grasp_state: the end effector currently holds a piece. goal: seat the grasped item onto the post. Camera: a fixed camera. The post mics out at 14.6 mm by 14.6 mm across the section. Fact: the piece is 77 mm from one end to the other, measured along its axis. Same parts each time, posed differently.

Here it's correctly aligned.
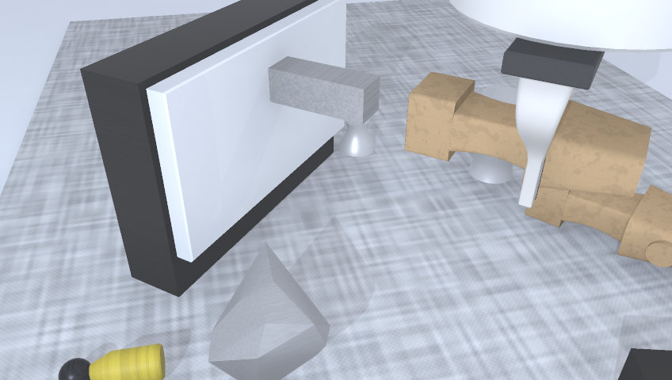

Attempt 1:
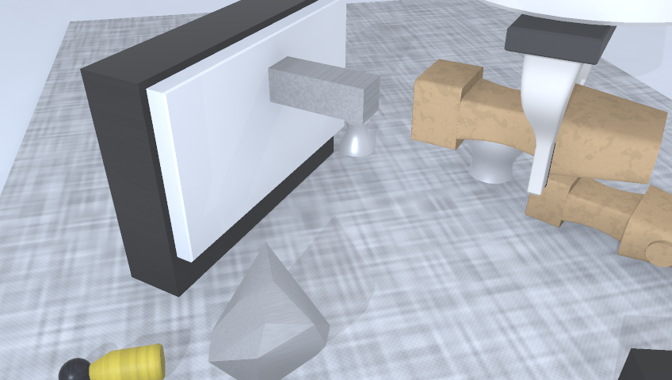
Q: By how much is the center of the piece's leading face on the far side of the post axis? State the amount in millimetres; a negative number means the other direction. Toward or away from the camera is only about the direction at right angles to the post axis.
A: -3.8
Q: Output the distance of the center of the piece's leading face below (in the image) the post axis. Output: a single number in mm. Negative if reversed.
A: -4.7
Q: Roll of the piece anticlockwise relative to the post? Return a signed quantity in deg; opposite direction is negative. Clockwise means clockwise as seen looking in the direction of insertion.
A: 0.0
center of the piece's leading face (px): [425, 98]

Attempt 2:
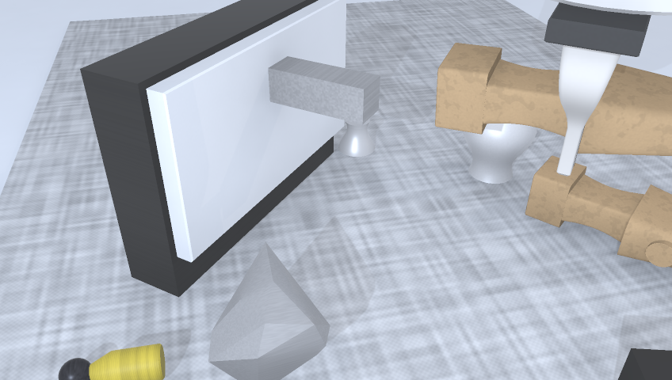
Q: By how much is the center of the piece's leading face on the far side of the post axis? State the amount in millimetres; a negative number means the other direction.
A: -1.2
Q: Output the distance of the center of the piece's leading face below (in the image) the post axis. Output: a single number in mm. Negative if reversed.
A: -11.3
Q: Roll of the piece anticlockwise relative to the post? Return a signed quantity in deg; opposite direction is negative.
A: +4.7
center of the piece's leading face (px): [445, 84]
